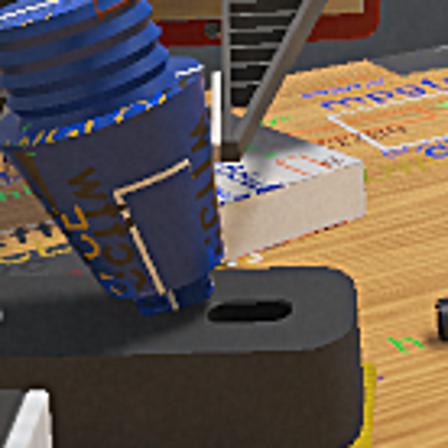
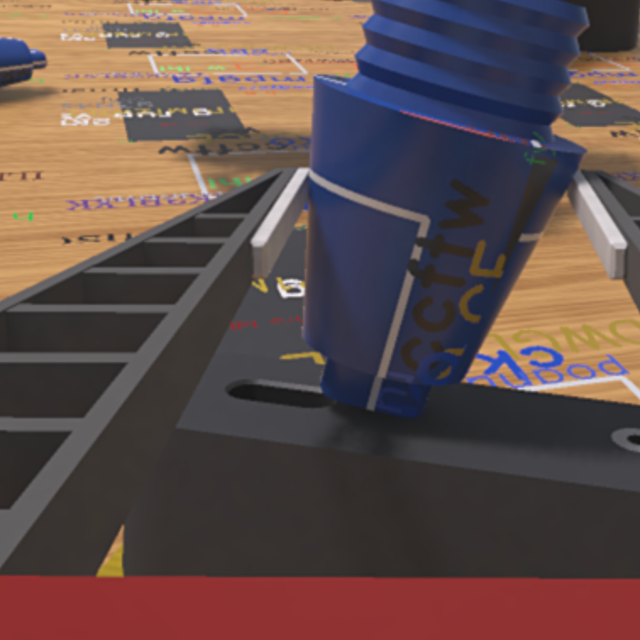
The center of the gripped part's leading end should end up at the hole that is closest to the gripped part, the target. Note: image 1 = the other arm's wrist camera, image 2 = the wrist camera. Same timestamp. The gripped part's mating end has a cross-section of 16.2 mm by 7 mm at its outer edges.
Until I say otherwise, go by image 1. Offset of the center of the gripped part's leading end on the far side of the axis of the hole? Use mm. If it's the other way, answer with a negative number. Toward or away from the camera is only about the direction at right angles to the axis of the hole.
5.3
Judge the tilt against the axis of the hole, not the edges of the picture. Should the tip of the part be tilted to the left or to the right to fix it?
The tip should be tilted to the left.
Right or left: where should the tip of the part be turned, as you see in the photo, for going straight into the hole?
left
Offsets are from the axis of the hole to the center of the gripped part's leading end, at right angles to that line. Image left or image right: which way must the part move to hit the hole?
Image right
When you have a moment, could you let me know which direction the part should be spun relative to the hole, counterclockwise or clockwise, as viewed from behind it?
Clockwise
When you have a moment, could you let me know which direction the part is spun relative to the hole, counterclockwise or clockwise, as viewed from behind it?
Counterclockwise
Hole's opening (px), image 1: (248, 310)
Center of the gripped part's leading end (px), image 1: (177, 300)
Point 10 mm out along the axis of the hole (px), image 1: (242, 266)
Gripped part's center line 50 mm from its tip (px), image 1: (85, 74)
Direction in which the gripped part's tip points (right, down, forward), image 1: [0.29, 0.83, 0.48]
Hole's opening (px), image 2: (281, 393)
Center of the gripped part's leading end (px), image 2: (371, 400)
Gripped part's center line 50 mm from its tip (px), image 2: (460, 78)
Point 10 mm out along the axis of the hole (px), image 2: (285, 330)
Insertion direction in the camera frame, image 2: [-0.08, 0.99, 0.15]
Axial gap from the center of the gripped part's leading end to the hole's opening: 1.6 mm
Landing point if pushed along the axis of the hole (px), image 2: (370, 410)
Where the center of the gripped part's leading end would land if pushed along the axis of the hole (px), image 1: (178, 307)
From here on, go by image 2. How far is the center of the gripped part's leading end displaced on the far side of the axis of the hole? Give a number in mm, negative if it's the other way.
-5.3
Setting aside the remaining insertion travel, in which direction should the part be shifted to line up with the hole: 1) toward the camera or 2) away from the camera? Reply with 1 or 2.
2
